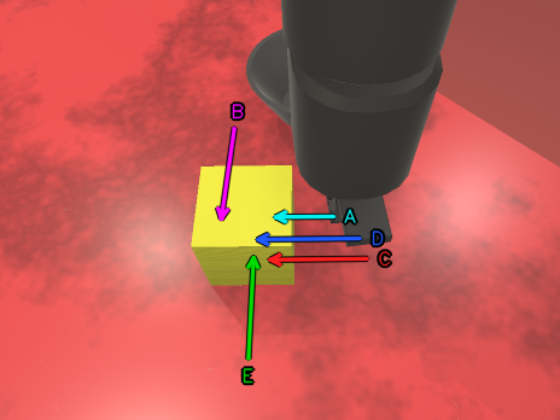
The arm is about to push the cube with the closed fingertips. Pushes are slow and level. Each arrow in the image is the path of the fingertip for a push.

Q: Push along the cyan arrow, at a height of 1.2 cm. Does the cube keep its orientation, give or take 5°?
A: No.

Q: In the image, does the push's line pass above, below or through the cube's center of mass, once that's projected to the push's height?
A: Above it

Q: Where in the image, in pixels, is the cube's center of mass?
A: (249, 227)

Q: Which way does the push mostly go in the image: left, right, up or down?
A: left

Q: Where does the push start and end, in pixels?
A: From (333, 216) to (275, 217)
